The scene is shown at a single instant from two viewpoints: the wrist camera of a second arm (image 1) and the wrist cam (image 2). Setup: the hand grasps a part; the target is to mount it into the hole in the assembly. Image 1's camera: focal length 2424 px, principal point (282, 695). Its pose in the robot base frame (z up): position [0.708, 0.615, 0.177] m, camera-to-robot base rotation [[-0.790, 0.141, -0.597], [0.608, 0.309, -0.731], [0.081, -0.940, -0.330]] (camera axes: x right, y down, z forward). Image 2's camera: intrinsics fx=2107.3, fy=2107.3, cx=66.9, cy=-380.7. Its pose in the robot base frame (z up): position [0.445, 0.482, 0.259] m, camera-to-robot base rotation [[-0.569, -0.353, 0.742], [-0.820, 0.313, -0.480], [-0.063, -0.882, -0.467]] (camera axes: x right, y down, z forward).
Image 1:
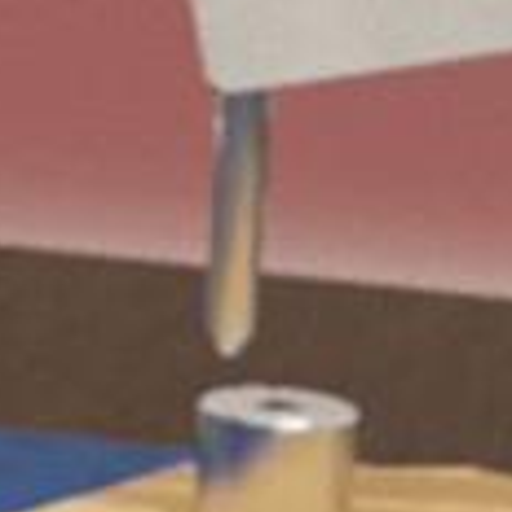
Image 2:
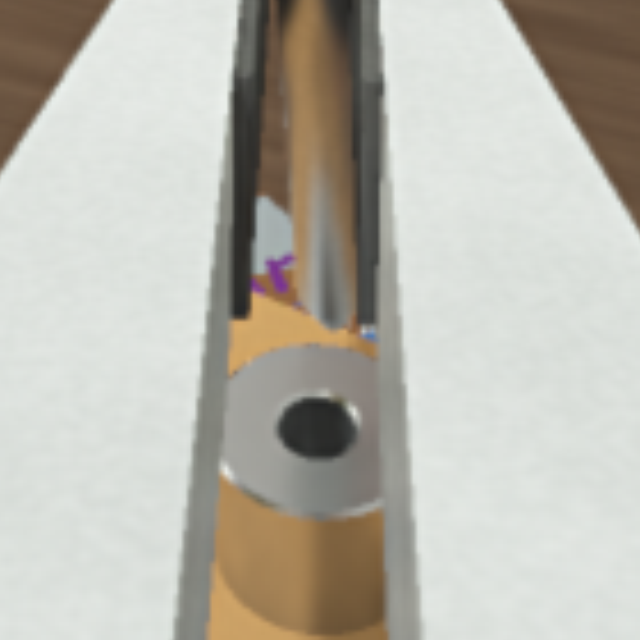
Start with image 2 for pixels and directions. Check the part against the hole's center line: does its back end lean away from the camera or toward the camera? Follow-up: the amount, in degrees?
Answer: 0°
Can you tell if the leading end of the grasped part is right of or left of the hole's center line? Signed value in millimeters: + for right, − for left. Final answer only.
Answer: 1.4
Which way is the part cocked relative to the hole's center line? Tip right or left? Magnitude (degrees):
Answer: right, 2°
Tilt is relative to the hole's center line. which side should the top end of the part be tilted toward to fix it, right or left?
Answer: right
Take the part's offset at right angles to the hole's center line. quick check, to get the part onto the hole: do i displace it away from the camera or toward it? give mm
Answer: toward the camera, 6.3 mm
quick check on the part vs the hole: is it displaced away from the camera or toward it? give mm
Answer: away from the camera, 6.3 mm
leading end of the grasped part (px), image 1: (228, 353)
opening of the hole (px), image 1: (279, 405)
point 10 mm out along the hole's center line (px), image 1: (286, 318)
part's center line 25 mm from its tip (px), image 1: (243, 131)
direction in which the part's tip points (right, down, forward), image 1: [-0.07, 0.93, 0.37]
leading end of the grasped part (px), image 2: (333, 321)
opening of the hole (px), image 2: (317, 424)
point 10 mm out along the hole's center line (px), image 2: (316, 337)
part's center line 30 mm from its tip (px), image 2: (315, 38)
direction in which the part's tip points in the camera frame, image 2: [0.10, 0.88, 0.46]
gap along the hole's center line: 5.2 mm
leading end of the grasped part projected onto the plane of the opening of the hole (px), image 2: (333, 365)
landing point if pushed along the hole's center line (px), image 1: (225, 397)
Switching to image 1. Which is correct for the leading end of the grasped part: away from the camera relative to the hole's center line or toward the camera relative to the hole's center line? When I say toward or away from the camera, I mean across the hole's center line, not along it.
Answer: away
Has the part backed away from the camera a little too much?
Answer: Yes
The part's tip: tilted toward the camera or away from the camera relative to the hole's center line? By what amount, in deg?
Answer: away, 2°
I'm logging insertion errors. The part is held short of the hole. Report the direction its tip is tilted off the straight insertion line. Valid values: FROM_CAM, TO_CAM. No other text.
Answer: FROM_CAM
